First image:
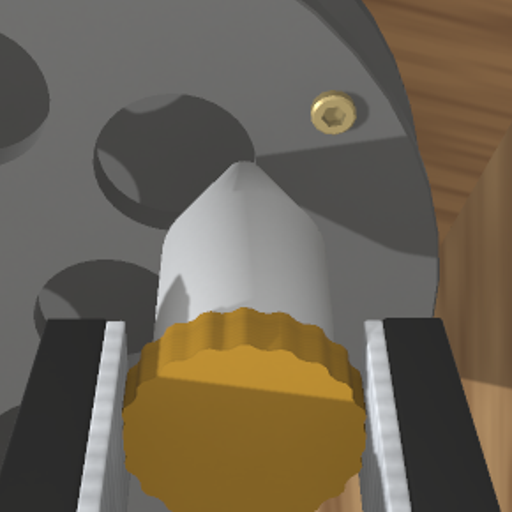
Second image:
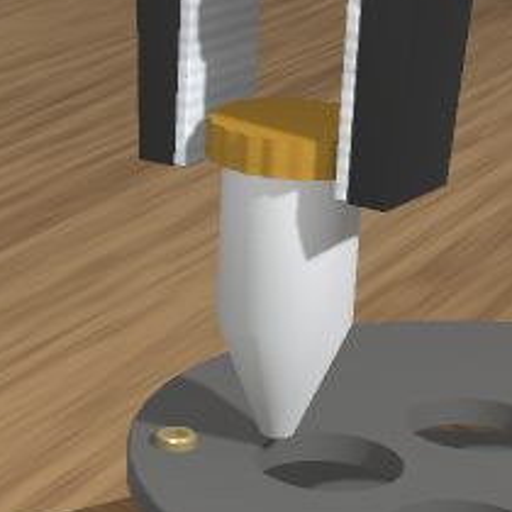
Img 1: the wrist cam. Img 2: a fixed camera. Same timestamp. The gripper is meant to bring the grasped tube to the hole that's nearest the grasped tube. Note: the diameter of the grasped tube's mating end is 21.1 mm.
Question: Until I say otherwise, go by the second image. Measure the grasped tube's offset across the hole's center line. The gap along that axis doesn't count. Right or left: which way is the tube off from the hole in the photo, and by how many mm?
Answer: Left, 8.5 mm

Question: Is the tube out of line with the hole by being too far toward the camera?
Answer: No

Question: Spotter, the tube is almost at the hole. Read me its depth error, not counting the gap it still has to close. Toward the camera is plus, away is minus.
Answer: -5.4 mm
